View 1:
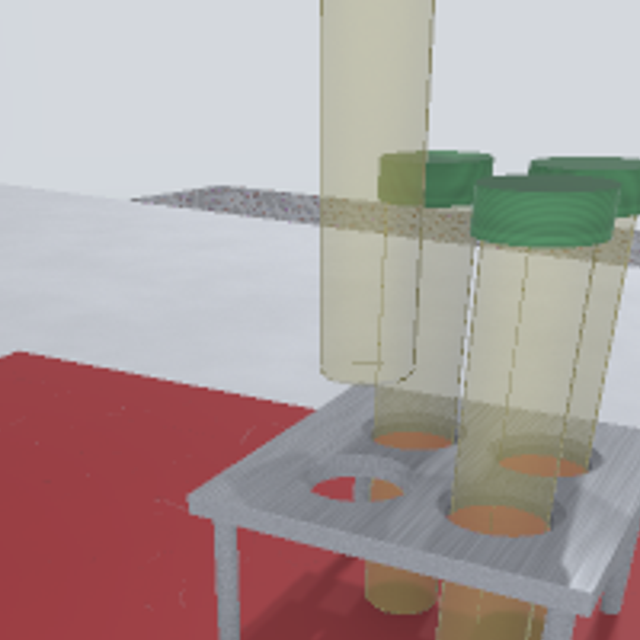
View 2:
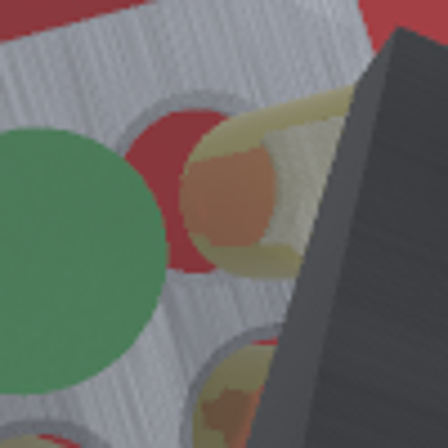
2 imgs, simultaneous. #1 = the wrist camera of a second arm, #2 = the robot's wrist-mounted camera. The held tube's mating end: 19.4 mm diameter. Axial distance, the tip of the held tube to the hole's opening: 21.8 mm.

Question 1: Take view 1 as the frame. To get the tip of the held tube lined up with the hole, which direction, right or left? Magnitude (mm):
left, 0.8 mm

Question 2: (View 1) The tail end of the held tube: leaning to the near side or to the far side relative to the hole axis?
far side

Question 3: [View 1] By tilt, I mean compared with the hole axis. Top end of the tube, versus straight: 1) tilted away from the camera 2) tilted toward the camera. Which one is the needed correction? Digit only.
2

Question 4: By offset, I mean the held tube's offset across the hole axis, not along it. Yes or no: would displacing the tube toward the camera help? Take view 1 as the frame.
Yes

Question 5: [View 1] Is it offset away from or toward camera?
Away
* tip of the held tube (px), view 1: (366, 374)
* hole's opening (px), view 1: (357, 476)
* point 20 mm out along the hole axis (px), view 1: (362, 385)
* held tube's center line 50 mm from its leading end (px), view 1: (374, 91)
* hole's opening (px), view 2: (205, 188)
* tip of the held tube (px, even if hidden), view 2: (259, 195)
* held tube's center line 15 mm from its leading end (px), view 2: (304, 188)
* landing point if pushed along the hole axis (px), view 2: (212, 205)
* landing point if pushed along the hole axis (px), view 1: (361, 472)
